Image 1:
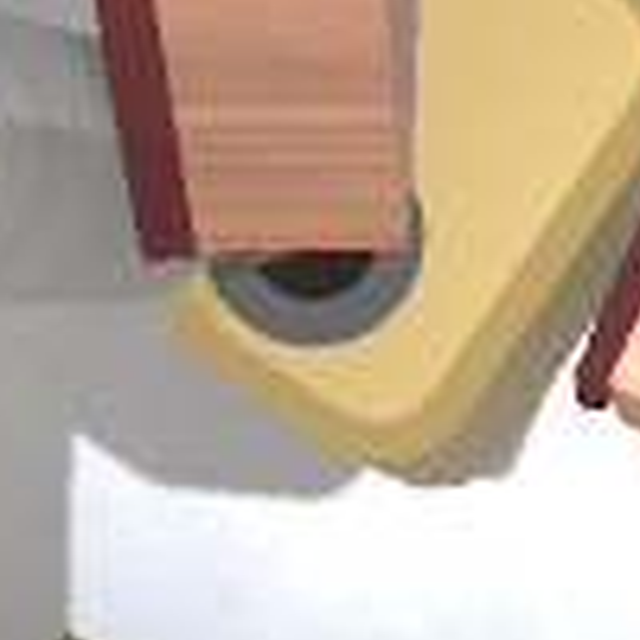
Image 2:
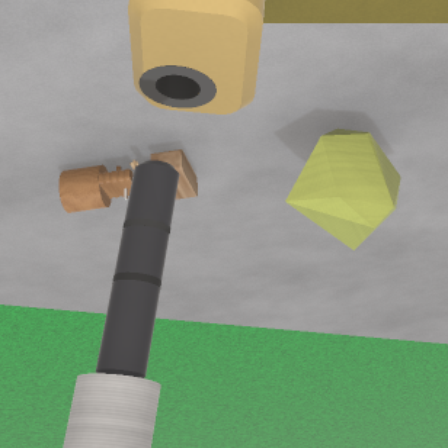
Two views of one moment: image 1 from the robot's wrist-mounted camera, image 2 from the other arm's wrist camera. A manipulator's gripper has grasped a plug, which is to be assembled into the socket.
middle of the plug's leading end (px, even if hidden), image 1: [263, 195]
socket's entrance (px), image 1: [312, 235]
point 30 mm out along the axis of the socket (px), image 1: [246, 169]
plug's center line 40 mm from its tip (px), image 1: [49, 167]
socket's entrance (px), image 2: [178, 87]
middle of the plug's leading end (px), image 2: [158, 166]
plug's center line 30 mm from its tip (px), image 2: [119, 381]
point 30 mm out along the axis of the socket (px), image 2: [150, 273]
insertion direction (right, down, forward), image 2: [0.01, -0.84, 0.55]
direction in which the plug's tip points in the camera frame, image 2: [0.06, -0.89, 0.45]
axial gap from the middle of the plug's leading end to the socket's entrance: 13.7 mm
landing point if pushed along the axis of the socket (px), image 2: [170, 86]
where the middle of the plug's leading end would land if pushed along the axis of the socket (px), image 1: [292, 223]
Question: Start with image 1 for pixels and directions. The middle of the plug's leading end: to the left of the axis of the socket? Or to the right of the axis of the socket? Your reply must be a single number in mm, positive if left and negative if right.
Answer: 1.0
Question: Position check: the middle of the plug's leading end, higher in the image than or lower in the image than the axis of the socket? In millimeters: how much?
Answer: higher, 0.6 mm
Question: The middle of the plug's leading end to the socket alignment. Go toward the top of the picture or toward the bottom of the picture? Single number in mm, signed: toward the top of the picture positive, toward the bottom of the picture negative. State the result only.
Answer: -0.6
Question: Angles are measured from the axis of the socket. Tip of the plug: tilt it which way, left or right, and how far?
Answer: 6° to the left
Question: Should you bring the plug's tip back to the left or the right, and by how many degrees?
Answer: The left, 6°
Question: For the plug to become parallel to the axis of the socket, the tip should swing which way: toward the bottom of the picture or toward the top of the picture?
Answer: down
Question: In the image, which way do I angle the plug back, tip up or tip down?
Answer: Tip down
